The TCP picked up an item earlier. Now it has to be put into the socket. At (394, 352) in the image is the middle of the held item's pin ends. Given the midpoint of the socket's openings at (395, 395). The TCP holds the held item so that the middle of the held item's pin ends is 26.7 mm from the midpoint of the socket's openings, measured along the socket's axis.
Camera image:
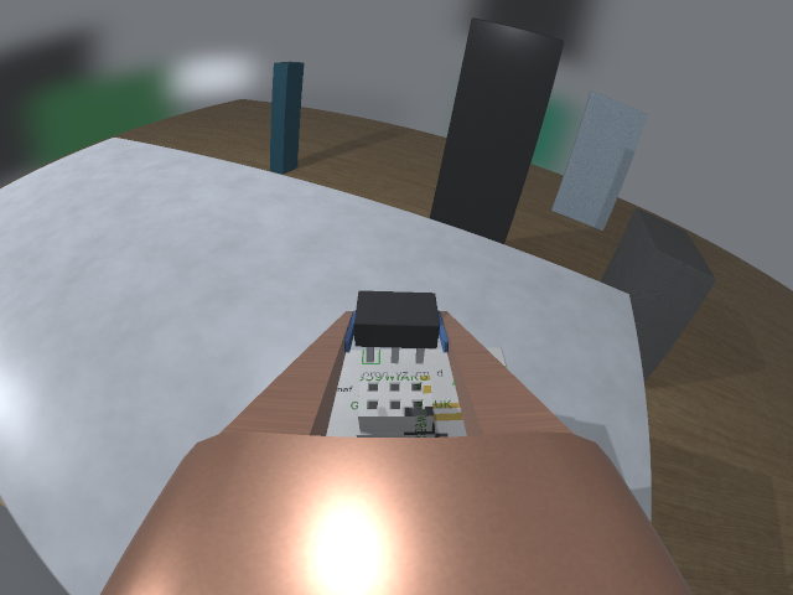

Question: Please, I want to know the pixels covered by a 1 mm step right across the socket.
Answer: 1.9

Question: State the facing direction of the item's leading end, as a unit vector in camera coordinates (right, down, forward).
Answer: [-0.04, 0.81, 0.59]

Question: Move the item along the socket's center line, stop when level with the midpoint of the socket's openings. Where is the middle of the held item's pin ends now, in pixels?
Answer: (394, 385)

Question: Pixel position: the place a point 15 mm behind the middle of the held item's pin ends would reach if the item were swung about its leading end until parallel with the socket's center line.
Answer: (394, 330)

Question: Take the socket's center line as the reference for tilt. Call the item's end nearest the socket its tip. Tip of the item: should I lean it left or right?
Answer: Right.

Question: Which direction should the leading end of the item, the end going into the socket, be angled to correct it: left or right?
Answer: right

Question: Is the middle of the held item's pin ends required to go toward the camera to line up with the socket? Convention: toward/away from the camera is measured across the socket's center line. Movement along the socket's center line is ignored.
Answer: Yes

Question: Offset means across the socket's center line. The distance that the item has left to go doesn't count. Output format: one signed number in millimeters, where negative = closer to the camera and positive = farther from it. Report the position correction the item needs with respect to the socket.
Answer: -7

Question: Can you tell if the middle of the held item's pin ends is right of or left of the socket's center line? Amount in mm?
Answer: 0 mm

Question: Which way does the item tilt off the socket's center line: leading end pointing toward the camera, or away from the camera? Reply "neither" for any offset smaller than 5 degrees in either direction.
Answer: neither
